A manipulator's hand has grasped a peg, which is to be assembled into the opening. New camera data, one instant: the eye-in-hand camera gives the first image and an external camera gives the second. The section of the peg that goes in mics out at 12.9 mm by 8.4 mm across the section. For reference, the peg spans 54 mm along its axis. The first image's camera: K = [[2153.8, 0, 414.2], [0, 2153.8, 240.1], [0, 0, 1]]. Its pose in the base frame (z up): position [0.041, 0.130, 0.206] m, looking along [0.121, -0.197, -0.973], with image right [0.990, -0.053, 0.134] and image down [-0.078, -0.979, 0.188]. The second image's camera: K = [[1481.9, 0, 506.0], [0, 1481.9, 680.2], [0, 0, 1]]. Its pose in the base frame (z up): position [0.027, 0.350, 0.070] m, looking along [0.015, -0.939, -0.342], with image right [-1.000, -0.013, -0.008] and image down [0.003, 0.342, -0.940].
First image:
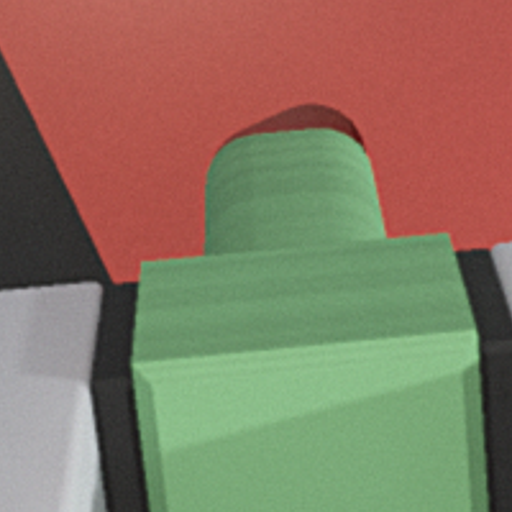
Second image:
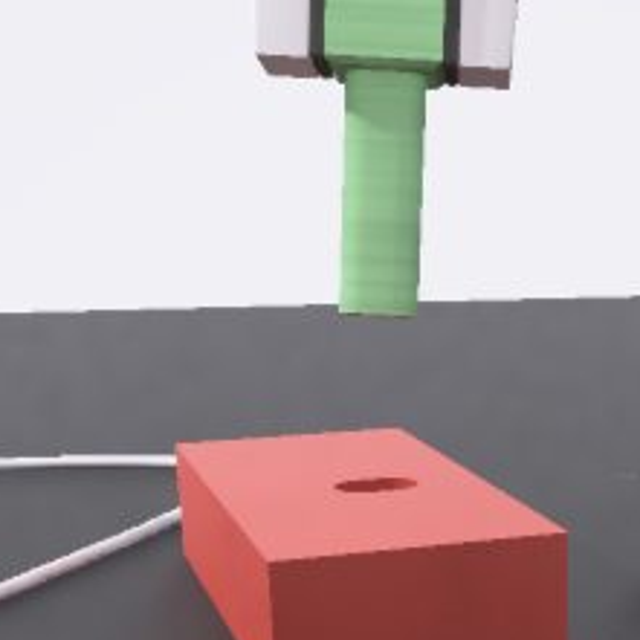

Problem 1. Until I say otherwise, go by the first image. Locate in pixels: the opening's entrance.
[287, 170]
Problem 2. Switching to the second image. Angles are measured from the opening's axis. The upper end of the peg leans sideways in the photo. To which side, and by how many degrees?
Right, 4°
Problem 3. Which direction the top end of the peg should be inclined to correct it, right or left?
It should be inclined to the left.
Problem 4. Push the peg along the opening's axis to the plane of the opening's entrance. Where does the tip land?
[384, 489]
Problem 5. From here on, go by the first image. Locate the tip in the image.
[289, 183]
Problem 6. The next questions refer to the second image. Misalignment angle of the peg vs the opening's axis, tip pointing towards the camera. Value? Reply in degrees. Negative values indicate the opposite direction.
+9
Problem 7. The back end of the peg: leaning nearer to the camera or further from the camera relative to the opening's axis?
Further
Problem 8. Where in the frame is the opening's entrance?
[376, 485]
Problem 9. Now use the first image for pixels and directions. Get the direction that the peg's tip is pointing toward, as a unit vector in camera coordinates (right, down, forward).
[-0.09, -0.35, 0.93]
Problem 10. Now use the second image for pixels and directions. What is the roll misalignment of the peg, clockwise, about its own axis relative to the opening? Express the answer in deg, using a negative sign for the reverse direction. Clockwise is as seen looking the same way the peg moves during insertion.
+19
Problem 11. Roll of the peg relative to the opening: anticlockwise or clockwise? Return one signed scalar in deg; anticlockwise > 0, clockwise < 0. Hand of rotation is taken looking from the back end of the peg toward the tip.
-19
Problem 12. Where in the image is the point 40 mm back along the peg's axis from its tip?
[386, 56]
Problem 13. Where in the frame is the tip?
[378, 315]
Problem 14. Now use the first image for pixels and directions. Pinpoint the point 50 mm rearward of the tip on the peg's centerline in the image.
[317, 476]
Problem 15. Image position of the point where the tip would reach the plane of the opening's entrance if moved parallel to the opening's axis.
[264, 131]
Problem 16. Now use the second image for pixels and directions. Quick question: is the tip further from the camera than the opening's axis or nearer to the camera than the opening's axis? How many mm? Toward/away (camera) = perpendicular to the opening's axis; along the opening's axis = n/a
Nearer, 3.9 mm
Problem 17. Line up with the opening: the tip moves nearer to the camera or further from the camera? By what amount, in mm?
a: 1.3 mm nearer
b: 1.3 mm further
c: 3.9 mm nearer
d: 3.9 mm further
d
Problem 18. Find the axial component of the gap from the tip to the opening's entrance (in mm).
29.0 mm
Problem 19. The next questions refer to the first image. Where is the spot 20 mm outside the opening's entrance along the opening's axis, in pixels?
[306, 208]
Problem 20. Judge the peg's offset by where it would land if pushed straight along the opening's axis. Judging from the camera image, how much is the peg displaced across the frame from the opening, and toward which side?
2.0 mm toward the left
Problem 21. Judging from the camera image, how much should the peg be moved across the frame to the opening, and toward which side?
2.0 mm toward the right
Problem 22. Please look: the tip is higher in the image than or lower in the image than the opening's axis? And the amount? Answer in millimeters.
Higher, 3.6 mm
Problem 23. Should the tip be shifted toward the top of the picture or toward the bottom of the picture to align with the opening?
Down
